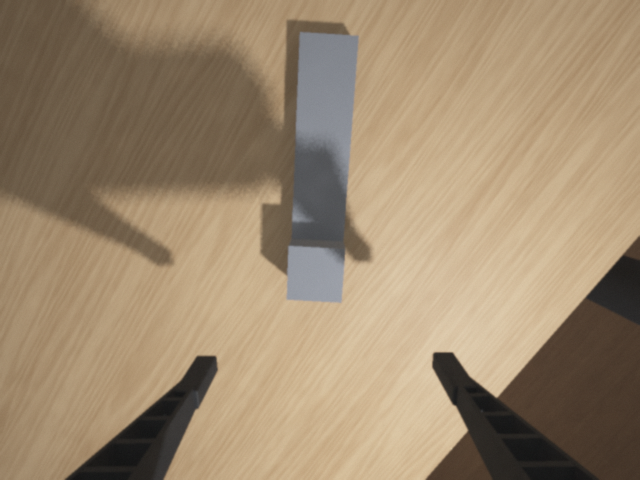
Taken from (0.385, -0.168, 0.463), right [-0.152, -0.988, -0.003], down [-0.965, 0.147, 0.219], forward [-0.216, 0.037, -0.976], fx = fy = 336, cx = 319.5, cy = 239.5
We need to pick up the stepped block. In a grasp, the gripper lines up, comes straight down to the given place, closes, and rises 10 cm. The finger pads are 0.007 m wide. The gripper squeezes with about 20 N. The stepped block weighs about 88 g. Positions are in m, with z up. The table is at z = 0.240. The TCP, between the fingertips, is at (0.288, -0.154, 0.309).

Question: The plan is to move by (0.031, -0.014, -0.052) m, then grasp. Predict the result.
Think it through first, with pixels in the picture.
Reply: Open fingertips: (253, 270) and (424, 267)
Their height above the table: 0.017 m
Way in: clear.
The fingers overlap it by 0.018 m from their tips.
Width at the pads: 0.032 m
Once gripped, the pads press on it head-on.
Weight: about 88 g
Center of mass: (320, 193), 0.048 m horizontally from the middle of where it's gripped
The pads can hold that.
Answer: It's held firmly, and lifts cleanly.

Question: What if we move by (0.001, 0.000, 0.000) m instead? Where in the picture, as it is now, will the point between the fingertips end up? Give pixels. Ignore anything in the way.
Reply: (324, 359)

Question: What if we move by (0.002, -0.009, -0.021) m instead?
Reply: (339, 335)

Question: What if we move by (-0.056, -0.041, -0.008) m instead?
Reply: (411, 432)

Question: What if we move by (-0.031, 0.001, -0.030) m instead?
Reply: (330, 379)
